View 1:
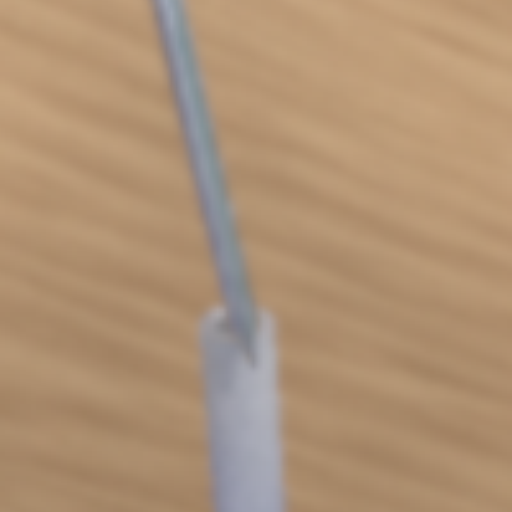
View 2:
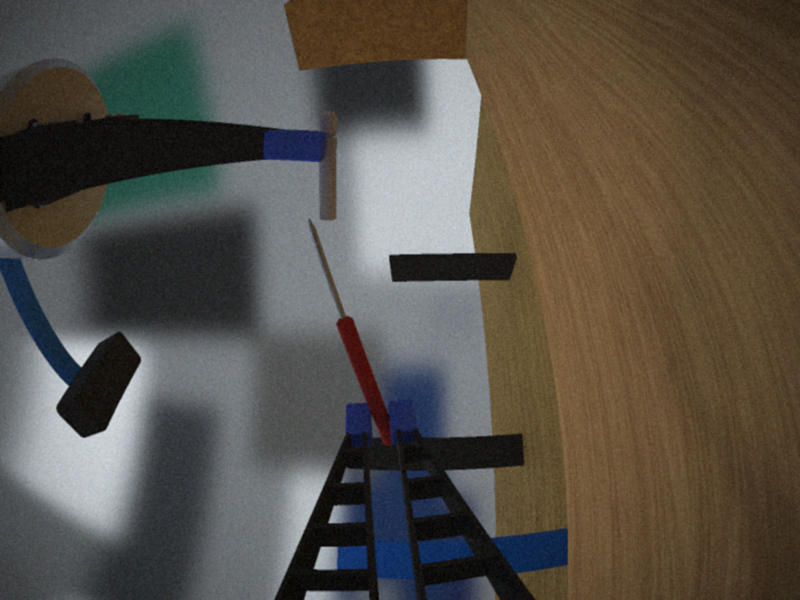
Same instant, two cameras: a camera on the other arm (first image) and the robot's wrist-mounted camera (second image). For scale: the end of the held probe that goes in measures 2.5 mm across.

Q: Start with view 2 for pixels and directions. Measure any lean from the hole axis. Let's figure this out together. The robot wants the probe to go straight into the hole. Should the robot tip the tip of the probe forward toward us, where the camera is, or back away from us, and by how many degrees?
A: Forward toward us, 12.3 degrees.
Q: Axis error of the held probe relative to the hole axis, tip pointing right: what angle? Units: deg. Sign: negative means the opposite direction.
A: -16.4
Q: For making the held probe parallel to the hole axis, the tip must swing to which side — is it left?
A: No
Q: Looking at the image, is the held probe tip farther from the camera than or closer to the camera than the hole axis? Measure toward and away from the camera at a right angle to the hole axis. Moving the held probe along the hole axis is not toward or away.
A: Farther
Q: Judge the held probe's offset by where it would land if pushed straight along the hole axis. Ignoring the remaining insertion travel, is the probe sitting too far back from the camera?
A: Yes.
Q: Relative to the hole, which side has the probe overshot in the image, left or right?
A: Left
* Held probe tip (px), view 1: (255,368)
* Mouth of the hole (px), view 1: (236,323)
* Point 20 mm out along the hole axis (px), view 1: (221,86)
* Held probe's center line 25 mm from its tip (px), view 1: (176,36)
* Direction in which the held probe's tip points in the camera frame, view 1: [0.22, 0.97, 0.09]
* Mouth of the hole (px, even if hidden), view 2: (328,218)
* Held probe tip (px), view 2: (309,218)
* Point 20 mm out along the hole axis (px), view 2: (329,272)
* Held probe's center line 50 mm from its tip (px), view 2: (353,346)
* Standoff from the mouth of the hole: 0.2 mm
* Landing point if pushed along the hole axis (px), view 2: (309,217)
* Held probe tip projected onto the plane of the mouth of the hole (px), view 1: (255,370)
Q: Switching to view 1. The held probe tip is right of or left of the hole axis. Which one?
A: Right
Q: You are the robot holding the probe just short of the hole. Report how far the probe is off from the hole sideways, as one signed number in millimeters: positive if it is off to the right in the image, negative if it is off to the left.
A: +1.2 mm
